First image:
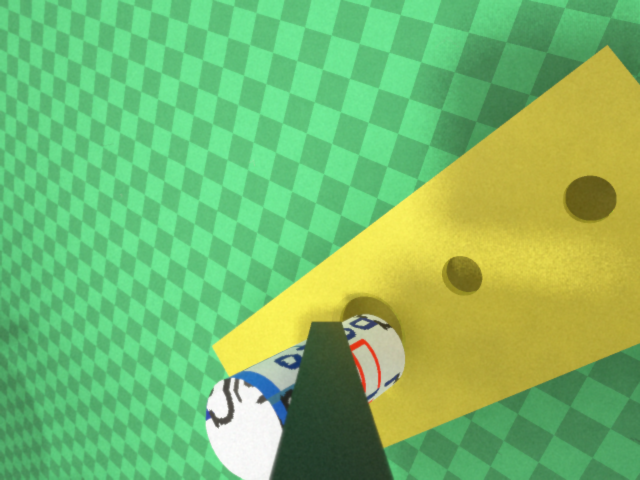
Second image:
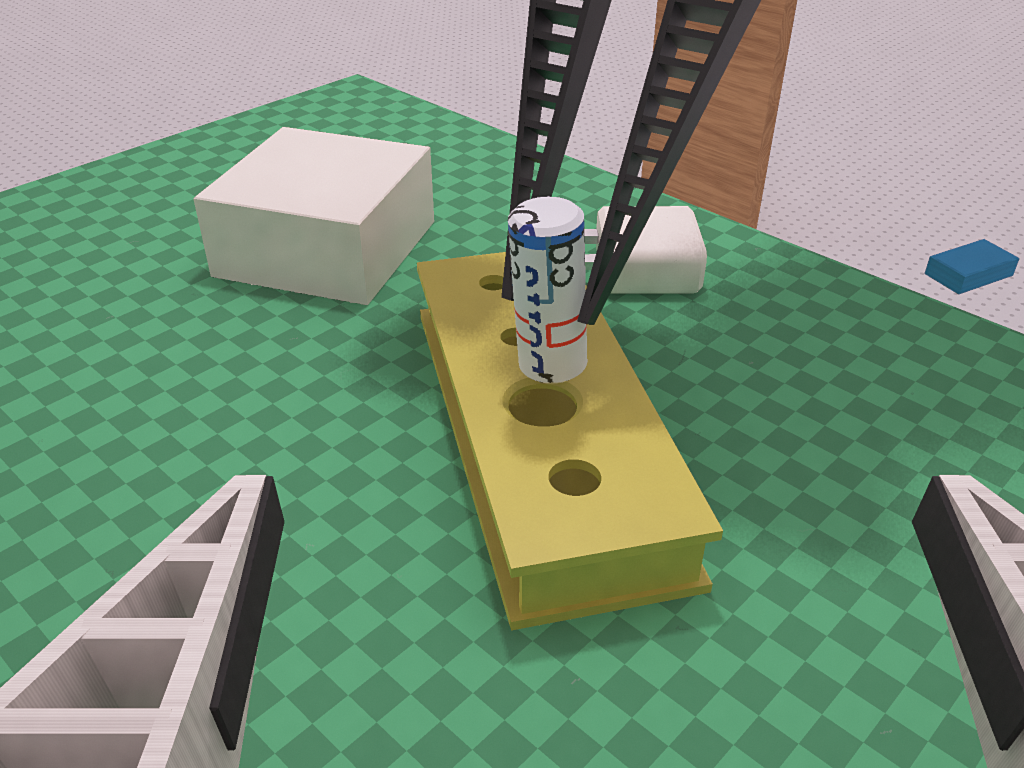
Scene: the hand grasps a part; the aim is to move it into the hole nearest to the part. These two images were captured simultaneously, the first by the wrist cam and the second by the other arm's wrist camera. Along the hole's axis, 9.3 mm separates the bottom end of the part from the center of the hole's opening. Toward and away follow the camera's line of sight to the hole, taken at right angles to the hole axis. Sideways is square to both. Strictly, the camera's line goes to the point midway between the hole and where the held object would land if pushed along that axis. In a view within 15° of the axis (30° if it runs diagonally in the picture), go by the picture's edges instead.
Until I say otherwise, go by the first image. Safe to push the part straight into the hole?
No. Tilt the part's tail end 4° down in the image, pivoting on its tip. Shift the part 5.2 mm up in the image and 4.9 mm away from the camera. Then guide it straight in.
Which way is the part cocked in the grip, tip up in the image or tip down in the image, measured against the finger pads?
Down
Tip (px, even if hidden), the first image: (373, 349)
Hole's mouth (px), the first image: (366, 332)
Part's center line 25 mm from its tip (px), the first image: (323, 380)
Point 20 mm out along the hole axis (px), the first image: (333, 357)
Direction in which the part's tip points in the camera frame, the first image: [0.58, -0.12, 0.81]
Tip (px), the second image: (553, 365)
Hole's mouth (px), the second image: (542, 400)
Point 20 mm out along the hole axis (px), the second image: (544, 350)
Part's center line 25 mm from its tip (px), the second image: (549, 300)
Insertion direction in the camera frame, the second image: [0.00, 0.78, 0.62]
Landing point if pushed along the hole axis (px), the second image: (552, 388)
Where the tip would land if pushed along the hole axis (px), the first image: (387, 338)
